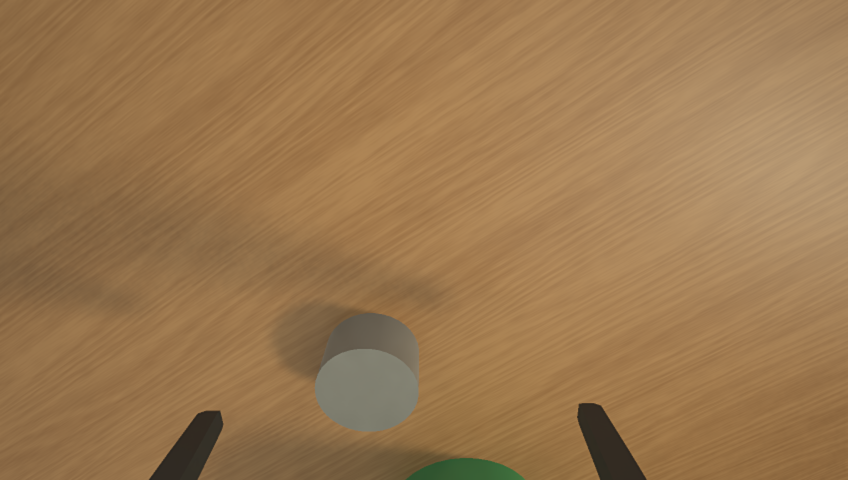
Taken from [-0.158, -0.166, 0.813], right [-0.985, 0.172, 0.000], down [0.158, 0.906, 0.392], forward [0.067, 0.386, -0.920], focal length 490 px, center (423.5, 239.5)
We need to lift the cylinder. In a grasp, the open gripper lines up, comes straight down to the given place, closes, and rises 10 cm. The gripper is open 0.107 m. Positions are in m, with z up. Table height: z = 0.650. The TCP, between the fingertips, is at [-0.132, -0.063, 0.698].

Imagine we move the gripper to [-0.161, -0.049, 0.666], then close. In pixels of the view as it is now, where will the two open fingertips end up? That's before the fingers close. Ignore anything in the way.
[341, 374] and [633, 368]

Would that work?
No.

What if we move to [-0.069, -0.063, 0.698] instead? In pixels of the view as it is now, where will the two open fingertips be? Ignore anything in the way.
[25, 444] and [370, 438]

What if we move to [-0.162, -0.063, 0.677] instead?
[329, 360] and [648, 353]
